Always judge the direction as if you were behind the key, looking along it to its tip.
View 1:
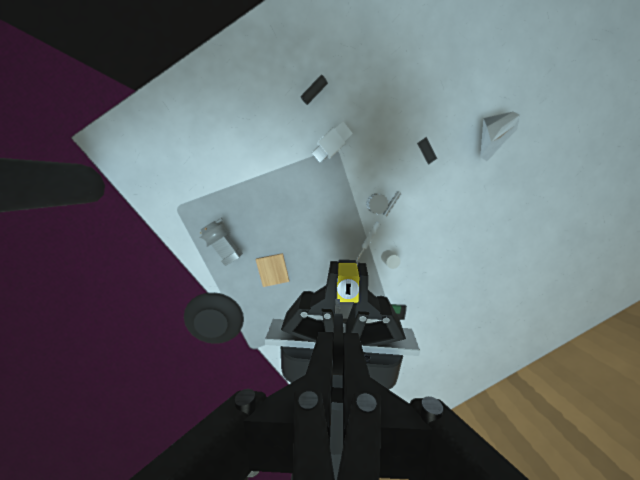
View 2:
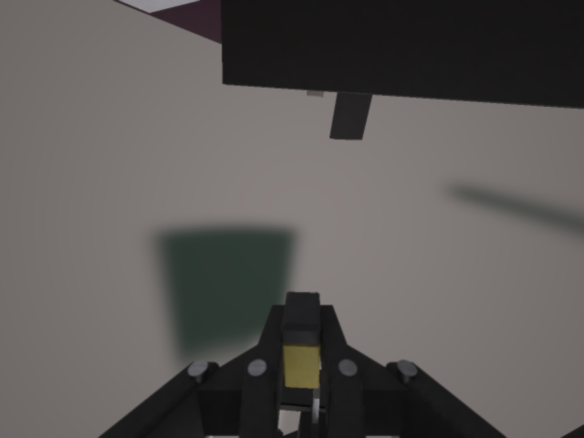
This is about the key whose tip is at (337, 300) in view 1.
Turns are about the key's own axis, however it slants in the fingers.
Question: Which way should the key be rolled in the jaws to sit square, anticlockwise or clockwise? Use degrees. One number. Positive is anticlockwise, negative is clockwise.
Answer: 0

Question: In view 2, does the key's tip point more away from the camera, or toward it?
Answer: toward
